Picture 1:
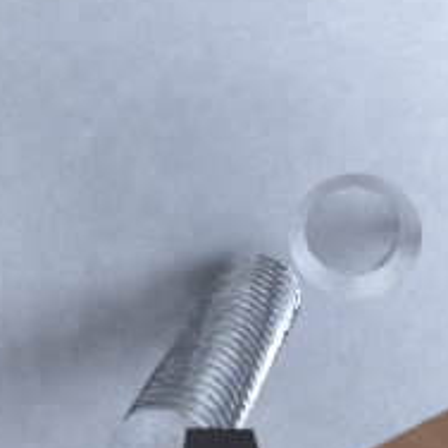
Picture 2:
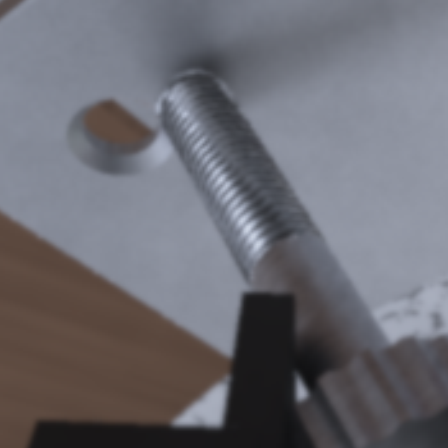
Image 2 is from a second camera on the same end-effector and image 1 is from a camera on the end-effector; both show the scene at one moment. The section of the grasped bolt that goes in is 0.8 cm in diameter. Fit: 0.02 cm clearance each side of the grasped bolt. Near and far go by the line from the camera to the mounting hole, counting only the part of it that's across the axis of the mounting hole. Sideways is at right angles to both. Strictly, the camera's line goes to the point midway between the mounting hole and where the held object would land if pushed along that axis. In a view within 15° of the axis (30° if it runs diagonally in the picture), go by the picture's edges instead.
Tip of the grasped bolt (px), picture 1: (258, 291)
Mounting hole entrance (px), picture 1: (354, 236)
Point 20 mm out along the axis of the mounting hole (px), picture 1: (390, 298)
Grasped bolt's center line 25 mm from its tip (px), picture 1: (180, 428)
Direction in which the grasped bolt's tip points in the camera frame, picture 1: [0.45, -0.34, 0.82]
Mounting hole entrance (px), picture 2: (121, 138)
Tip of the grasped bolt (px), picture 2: (191, 102)
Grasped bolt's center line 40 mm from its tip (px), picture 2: (340, 353)
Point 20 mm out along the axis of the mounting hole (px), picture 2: (124, 283)
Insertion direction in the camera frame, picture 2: [-0.10, -0.84, 0.54]
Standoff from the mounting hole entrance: 1.3 mm
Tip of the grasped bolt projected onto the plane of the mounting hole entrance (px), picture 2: (191, 93)
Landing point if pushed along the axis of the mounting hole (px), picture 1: (258, 287)

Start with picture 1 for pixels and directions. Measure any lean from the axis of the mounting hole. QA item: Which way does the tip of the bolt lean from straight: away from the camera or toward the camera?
The tip leans 3° toward the camera.

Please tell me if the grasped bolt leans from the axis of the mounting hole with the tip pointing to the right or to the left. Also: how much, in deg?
Right, 19°

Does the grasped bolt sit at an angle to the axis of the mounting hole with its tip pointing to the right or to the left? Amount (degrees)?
Right, 19°

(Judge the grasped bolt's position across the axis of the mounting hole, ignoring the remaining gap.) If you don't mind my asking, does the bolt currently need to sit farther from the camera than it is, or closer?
closer

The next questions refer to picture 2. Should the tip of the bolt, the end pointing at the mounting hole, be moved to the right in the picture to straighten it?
Yes

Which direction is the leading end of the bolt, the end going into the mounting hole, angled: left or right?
left
